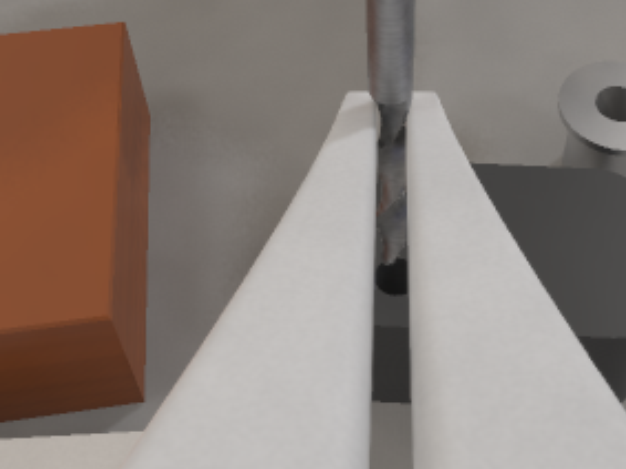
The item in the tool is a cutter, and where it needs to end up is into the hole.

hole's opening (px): [396, 276]
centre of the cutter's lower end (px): [390, 250]
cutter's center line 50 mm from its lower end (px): [390, 47]
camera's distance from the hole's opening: 18.1 cm
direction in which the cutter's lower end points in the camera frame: [0.00, 0.69, 0.73]
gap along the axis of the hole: 7 mm
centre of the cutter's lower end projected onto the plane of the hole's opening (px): [390, 273]
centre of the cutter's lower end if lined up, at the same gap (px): [396, 253]
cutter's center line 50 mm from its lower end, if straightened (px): [390, 47]

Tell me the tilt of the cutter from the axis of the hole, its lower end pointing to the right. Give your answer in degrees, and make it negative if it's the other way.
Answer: 0

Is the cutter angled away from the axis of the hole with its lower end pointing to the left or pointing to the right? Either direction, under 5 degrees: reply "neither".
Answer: neither

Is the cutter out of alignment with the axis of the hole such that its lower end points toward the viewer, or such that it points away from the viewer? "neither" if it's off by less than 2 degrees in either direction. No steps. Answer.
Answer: neither
